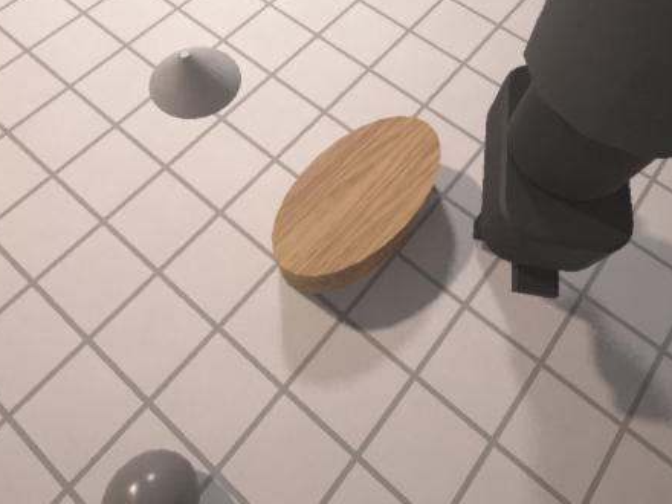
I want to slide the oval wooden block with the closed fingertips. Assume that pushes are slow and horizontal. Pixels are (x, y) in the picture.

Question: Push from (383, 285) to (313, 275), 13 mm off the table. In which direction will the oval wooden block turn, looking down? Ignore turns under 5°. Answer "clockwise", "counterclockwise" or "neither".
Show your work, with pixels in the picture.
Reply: In the picture, it goes mostly left.
The center of mass is at (358, 203).
The push's line passes below the center of mass.
Pushing left, below the center of mass, turns it clockwise.
Answer: clockwise
